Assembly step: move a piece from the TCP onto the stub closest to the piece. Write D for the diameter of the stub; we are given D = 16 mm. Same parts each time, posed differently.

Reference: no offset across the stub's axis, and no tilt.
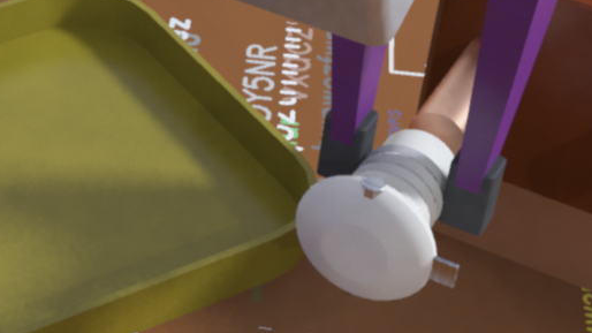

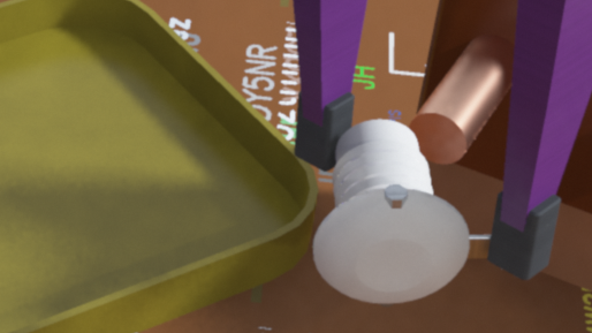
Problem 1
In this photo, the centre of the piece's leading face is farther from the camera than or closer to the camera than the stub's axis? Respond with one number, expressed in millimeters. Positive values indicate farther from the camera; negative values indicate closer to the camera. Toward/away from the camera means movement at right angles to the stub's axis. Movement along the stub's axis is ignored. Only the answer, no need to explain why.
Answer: -7

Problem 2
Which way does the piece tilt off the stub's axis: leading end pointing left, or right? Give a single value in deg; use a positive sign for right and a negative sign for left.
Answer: -28
